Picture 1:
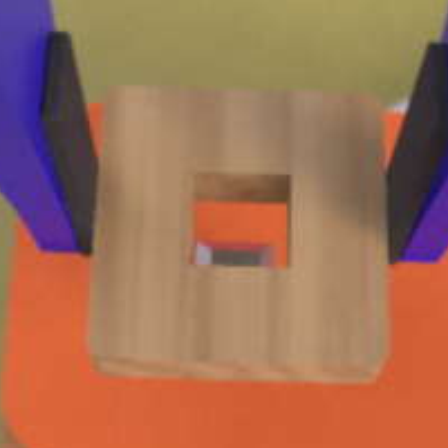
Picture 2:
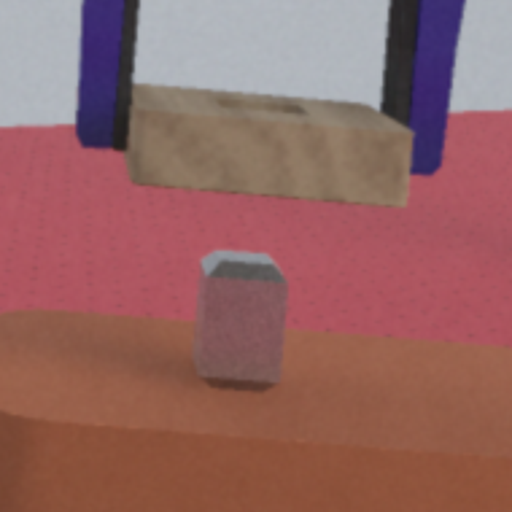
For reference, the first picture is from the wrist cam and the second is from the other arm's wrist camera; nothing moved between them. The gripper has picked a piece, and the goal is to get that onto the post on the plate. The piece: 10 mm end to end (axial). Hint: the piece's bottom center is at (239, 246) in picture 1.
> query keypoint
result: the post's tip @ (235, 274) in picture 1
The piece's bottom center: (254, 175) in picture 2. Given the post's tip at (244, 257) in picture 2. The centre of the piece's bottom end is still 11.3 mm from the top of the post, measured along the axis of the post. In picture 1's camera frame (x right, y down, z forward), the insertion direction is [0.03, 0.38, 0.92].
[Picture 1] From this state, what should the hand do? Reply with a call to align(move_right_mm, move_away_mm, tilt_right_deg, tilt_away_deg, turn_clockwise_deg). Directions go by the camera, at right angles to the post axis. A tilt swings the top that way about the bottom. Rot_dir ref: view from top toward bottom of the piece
align(-0.3, 0.0, 0, 0, 0)
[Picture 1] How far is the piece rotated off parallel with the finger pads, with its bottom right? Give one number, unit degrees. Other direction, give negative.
0
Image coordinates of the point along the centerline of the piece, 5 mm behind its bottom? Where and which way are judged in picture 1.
(240, 232)
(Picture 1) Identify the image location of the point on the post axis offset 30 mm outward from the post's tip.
(240, 190)
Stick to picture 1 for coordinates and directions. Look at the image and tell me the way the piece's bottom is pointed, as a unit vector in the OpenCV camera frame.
[0.02, 0.38, 0.92]
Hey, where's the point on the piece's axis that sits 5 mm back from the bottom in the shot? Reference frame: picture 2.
(257, 139)
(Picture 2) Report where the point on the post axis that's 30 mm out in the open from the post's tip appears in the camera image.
(263, 40)
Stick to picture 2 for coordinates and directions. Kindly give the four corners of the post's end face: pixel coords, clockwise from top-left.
(216, 249), (267, 254), (273, 264), (221, 260)
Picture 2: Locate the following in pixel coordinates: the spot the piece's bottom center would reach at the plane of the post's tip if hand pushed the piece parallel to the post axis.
(247, 257)
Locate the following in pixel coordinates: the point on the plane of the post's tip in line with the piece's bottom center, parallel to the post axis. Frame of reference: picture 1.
(237, 274)
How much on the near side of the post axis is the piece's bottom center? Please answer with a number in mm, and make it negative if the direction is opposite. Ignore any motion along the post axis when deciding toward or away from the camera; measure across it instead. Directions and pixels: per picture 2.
-0.1
